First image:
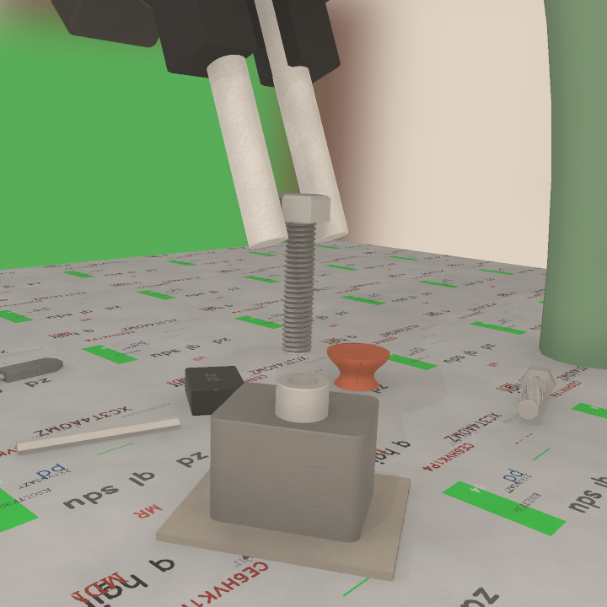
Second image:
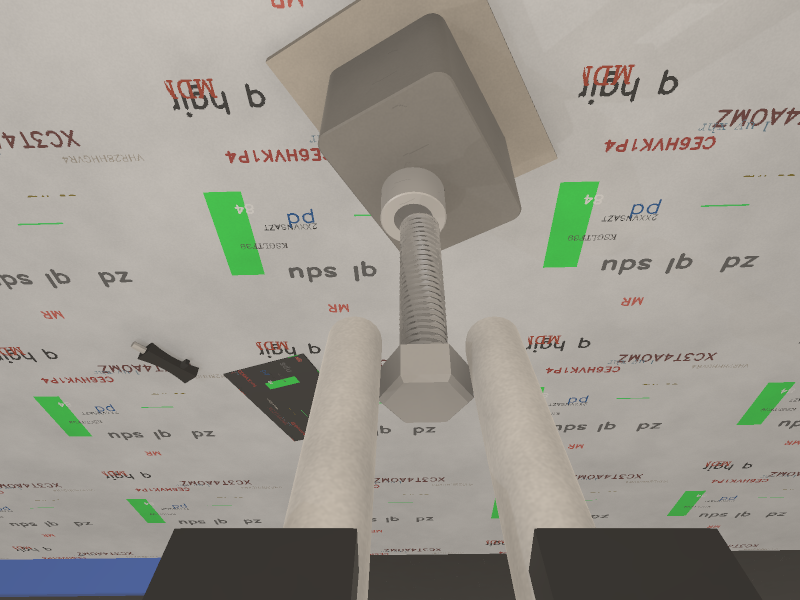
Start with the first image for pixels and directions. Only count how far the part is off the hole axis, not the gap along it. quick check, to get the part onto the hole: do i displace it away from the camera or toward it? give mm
toward the camera, 5 mm
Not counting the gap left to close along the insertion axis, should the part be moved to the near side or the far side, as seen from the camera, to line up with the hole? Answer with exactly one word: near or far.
near
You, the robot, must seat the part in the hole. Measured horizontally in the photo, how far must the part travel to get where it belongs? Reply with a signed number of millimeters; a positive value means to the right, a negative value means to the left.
+3 mm
